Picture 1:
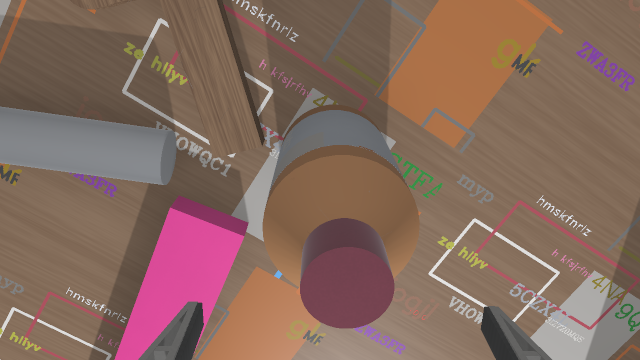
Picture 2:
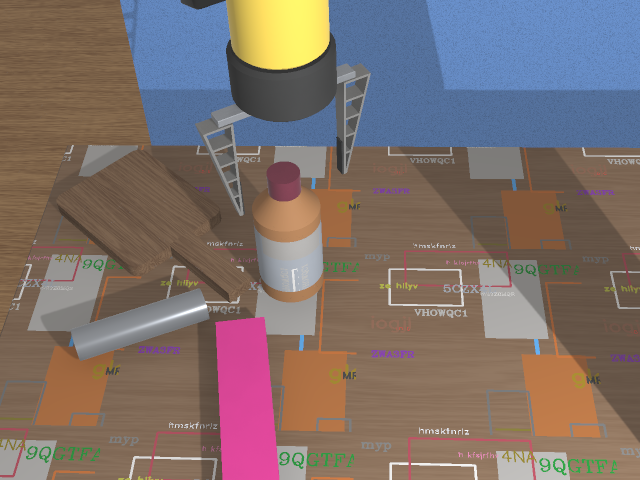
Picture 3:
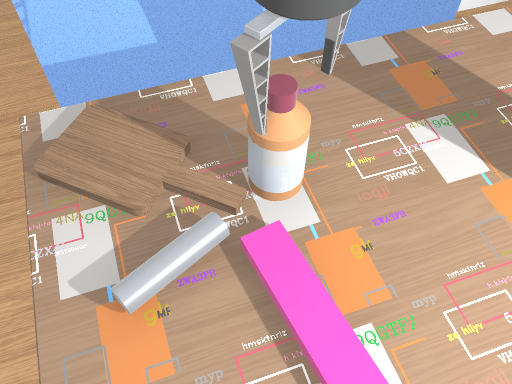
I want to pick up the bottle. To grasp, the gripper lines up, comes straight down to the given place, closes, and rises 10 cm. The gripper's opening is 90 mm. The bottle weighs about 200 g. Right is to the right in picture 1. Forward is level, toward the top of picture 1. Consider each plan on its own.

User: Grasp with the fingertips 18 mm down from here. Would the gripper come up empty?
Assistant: Yes.

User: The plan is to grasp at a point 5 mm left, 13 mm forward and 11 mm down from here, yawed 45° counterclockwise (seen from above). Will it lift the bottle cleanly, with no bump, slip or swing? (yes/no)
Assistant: yes

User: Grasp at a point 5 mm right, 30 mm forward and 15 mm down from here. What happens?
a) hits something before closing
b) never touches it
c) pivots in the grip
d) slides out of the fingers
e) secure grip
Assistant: d

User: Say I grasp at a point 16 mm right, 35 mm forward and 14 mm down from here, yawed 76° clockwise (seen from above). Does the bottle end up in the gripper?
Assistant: No

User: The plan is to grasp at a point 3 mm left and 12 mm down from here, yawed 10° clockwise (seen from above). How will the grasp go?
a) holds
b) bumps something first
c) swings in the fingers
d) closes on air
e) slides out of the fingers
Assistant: e

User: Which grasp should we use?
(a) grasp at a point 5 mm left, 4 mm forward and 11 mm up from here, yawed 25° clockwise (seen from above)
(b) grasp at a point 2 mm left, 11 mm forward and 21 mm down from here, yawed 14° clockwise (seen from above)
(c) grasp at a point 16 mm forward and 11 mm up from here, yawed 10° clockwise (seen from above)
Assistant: (b)
